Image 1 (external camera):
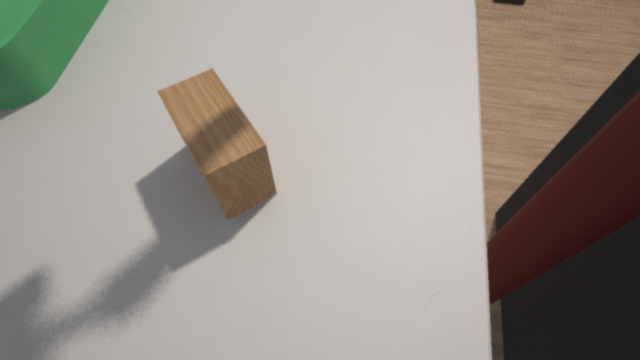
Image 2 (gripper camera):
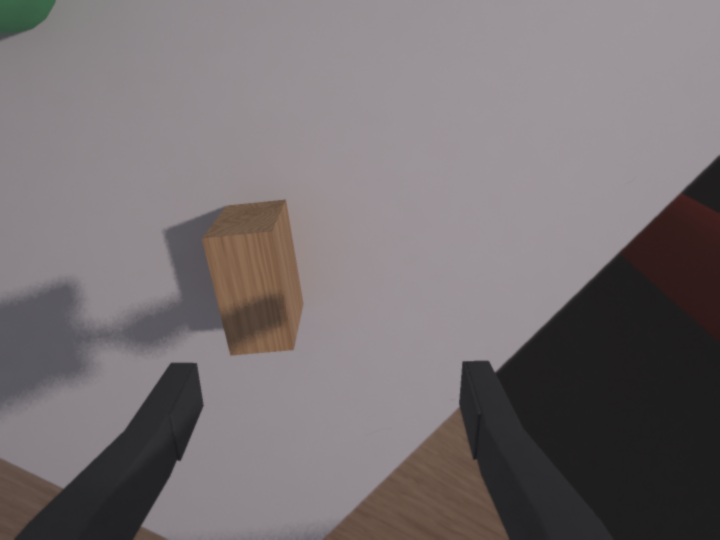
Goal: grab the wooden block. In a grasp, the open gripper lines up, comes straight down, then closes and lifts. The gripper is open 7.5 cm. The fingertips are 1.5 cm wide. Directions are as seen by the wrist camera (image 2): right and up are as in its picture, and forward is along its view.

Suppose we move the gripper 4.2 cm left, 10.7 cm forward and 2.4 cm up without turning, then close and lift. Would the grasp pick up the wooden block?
Yes.

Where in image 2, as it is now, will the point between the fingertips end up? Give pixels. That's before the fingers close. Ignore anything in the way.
(255, 288)
